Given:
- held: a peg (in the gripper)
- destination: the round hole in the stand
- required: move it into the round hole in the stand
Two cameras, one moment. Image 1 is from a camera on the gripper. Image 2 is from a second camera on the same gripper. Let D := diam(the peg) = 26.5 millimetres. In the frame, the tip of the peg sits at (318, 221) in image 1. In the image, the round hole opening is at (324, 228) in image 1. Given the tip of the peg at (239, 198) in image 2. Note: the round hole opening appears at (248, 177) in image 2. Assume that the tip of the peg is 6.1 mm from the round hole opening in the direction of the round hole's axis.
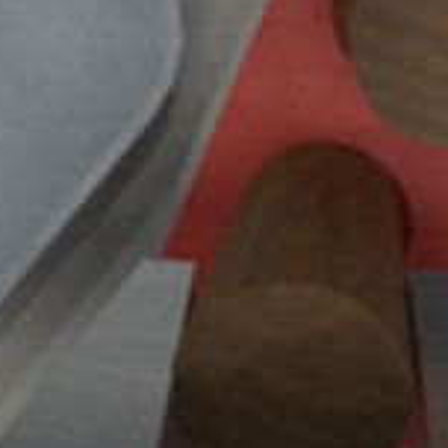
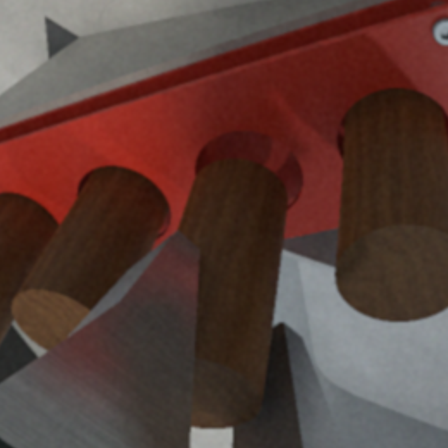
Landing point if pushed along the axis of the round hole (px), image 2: (243, 185)

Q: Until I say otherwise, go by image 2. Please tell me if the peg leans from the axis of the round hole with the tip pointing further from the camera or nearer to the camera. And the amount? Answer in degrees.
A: Nearer, 0.2 degrees
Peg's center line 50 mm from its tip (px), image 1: (298, 347)
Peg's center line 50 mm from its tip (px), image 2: (205, 346)
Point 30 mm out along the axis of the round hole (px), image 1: (323, 289)
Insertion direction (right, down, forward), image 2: [0.20, -0.48, 0.85]

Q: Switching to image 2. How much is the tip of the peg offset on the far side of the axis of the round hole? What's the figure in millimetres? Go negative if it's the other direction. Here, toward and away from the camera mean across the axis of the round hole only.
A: 3.1

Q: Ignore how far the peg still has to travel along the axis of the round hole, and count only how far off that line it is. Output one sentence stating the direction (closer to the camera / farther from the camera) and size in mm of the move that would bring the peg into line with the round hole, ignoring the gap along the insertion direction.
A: Move it 3.1 mm closer to the camera.

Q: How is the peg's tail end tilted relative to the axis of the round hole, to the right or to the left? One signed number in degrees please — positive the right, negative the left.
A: 2.4

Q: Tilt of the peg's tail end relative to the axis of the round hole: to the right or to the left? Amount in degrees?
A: Right, 2.4 degrees
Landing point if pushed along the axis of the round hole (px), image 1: (318, 211)
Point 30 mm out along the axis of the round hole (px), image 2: (227, 251)

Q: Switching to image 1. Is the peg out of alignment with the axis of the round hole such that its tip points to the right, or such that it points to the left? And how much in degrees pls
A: Right, 2.1 degrees

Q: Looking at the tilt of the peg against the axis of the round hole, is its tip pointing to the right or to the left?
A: Right
